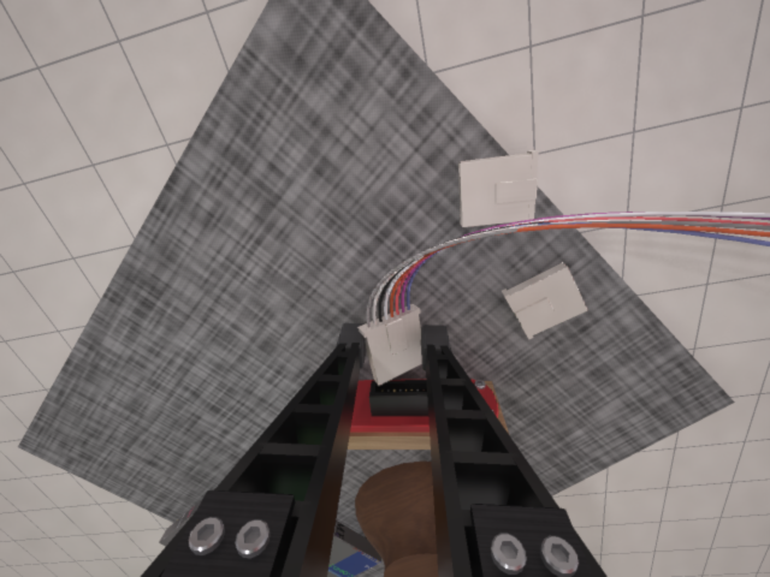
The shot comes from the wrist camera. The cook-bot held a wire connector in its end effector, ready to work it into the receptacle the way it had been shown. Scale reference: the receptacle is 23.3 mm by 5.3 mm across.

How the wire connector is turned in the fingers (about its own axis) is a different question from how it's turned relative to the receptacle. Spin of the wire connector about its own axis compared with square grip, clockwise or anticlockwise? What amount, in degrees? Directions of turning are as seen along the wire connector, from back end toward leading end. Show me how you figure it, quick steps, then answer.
Across its leading end, its midline runs from (376, 382) to (423, 358)
Square in the fingers, that would run from (373, 373) to (428, 367)
So it's rolled about 31° anticlockwise
Answer: Anticlockwise, 31 degrees

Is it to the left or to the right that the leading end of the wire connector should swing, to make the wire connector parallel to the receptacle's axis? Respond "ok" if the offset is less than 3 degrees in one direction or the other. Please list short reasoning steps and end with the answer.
Leading end at (400, 370)
20 mm back along its center line: (392, 330)
If it were straight, that would be at (398, 329)
The difference has a component of 6.0 px to the left
At about 2.56 px/mm, that's 6.0 / 2.56 = 2.3 mm
Its back end leans asin(2.3 / 20) = 7° that way, so its leading end points to the right
Answer: Left

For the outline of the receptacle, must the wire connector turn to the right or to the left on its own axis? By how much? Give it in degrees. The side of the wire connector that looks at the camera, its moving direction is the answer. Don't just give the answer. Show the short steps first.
Across its leading end, its midline runs from (376, 382) to (423, 358)
Matched to the receptacle, that would run from (373, 373) to (428, 367)
So it's rolled about 31° to the right
Answer: Left, 31 degrees

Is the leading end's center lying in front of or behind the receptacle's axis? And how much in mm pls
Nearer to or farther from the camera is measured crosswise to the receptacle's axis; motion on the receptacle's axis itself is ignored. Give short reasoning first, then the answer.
Leading end at (400, 370), receptacle at (402, 387)
Gap along the axis ≈ 7.5 mm
Pushed straight in, it lands at (401, 384)
Its miss has a component of 3.2 px away from the viewer
Scale that way ≈ 1.64 px/mm
Offset = 3.2 / 1.64 = 2.0 mm
Answer: Behind, 2.0 mm
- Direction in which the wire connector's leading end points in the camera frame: [0.19, 0.89, 0.42]
